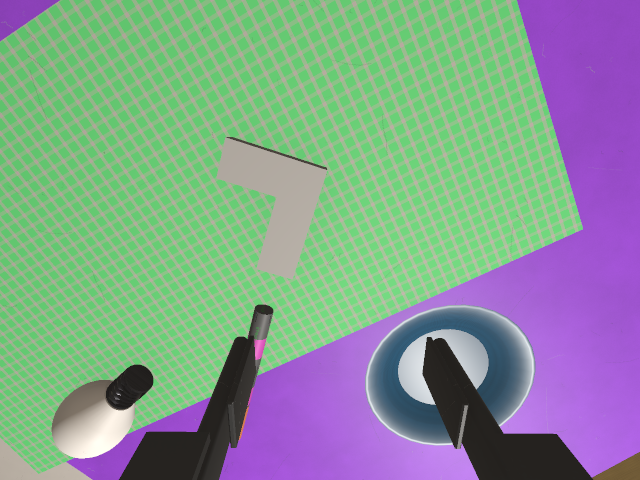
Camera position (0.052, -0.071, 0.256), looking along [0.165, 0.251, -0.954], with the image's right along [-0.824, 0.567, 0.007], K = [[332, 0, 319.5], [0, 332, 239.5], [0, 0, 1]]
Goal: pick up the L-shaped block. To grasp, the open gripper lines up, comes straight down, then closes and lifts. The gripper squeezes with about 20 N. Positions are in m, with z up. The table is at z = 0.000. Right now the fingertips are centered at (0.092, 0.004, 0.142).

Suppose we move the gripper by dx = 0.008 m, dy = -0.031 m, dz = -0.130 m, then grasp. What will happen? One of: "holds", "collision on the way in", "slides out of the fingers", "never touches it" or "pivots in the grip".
holds

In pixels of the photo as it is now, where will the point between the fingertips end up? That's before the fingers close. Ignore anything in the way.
(297, 222)

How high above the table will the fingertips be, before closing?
0.012 m

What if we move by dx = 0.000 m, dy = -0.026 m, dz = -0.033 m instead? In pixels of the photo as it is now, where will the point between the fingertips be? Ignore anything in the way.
(305, 273)

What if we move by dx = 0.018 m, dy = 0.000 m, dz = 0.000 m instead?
(303, 376)
